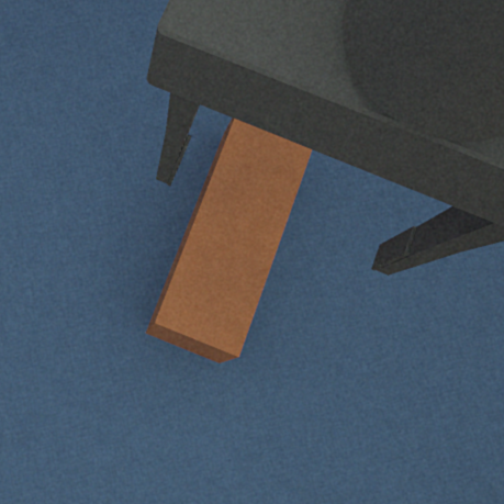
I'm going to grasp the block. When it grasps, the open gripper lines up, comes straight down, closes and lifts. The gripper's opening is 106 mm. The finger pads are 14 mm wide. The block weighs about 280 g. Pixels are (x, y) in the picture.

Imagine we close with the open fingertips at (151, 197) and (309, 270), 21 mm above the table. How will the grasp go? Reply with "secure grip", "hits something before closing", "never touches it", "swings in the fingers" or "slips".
secure grip
